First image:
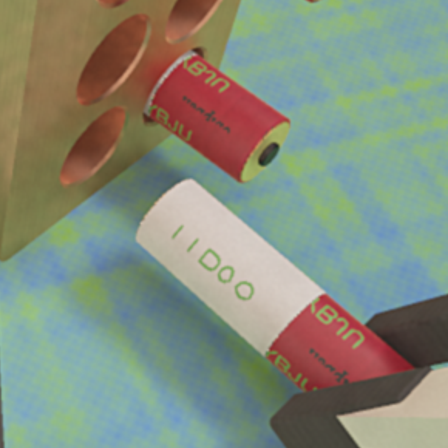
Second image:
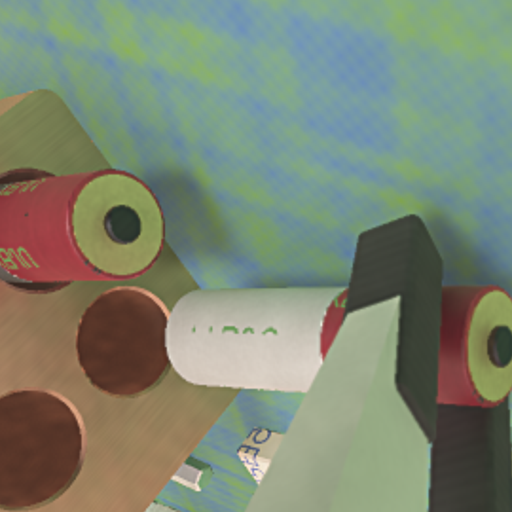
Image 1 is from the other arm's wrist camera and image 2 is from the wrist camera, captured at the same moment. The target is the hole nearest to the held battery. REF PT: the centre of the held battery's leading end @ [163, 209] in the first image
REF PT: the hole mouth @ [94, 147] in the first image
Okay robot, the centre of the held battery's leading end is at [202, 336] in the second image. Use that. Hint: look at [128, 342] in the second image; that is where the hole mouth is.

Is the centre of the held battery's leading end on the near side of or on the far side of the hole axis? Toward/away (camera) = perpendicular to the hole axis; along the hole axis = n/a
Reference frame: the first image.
far side
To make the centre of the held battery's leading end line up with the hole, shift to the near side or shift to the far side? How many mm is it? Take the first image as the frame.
near side, 2 mm
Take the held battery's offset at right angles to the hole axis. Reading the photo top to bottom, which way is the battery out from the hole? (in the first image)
Toward the bottom
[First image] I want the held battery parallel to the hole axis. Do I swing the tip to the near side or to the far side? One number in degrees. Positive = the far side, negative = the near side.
1
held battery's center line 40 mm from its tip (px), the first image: [350, 373]
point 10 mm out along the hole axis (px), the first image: [137, 180]
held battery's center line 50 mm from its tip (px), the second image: [496, 346]
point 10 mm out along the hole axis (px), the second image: [167, 344]
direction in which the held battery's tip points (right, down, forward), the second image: [-0.84, -0.03, 0.54]
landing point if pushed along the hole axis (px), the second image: [137, 333]
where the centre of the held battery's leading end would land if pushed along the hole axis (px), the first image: [93, 154]
